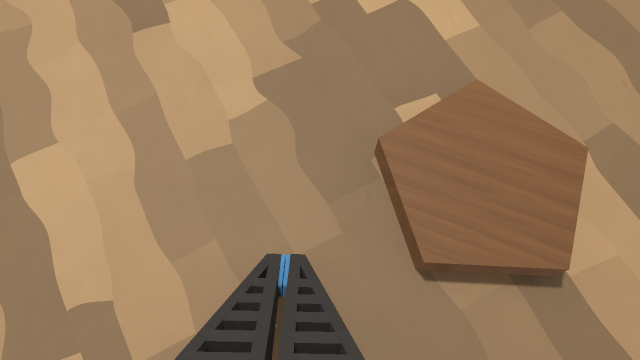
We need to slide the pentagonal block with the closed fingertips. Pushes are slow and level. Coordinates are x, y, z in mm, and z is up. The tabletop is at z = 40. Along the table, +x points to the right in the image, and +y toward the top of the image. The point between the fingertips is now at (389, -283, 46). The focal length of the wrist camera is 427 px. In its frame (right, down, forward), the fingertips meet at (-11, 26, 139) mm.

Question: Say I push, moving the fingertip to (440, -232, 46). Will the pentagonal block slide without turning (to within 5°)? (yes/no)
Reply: no
